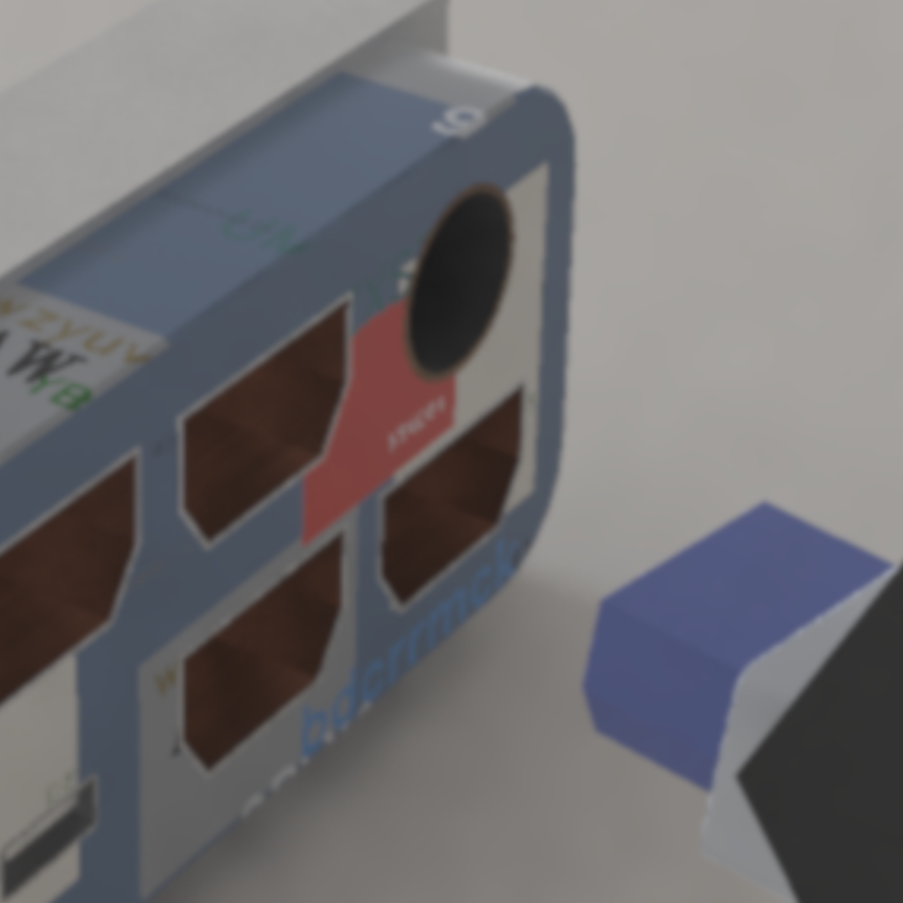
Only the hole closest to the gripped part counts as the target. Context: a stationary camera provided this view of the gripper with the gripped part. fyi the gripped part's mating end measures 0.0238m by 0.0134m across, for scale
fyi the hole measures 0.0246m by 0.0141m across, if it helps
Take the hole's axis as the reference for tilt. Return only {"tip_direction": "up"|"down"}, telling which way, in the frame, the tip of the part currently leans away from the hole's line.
{"tip_direction": "up"}

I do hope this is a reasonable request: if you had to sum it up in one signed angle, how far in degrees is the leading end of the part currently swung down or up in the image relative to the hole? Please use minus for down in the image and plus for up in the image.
+6°

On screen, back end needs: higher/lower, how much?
Higher, 6°

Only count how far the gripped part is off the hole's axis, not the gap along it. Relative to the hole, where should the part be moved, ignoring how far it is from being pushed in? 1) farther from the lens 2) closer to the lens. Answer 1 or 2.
1

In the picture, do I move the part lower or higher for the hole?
Move it higher in the picture.

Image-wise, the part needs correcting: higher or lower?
Higher

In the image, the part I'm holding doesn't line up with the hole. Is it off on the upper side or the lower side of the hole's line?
lower

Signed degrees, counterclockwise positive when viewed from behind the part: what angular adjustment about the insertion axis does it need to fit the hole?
+7
